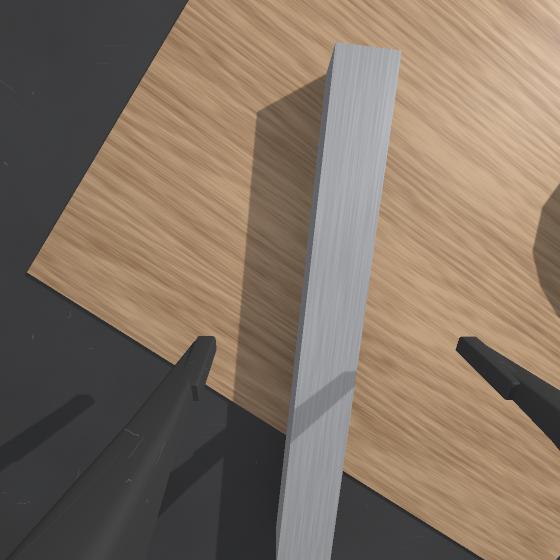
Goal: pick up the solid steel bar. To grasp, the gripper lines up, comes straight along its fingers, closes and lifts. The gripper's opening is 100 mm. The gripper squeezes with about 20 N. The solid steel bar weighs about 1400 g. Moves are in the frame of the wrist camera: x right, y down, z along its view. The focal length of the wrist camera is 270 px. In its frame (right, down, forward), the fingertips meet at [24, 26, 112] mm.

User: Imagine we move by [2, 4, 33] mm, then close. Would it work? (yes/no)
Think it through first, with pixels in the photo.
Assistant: Open fingertips: [234, 335] and [419, 335]
Their height above the table: 13 mm
Way in: clear.
The fingers overlap it by 10 mm from their tips.
Width at the pads: 30 mm
Once gripped, the pads press on it about 5° from head-on.
Weight: about 1400 g
Center of mass: [327, 333]
The pads can hold that.
Answer: yes

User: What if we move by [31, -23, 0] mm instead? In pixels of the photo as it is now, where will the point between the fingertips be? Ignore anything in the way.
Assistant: [413, 287]

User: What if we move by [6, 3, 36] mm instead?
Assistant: [334, 333]

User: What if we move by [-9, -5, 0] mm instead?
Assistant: [316, 330]

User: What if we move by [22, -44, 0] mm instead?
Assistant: [391, 237]
